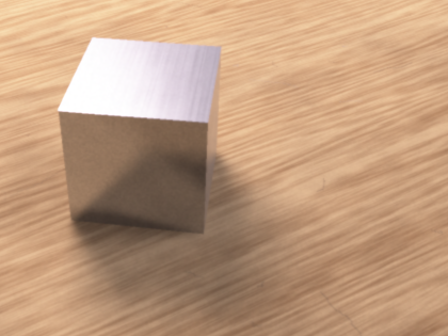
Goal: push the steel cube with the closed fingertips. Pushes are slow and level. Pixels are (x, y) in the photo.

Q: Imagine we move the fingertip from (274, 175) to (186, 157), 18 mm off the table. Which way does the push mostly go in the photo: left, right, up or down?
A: left

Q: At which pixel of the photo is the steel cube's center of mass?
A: (146, 133)

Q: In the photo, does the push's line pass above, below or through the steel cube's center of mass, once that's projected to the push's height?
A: Through it

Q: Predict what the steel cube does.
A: It slides along with almost no turn.
